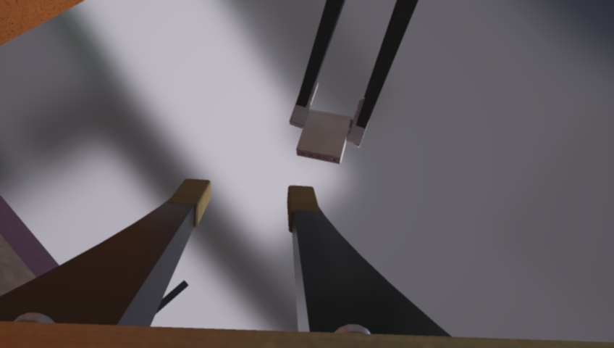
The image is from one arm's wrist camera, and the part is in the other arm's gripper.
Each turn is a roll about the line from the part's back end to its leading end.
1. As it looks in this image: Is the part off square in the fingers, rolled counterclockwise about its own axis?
Yes

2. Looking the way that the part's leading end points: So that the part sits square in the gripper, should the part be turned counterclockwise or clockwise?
Counterclockwise

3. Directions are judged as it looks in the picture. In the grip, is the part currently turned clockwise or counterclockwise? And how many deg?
12 deg counterclockwise
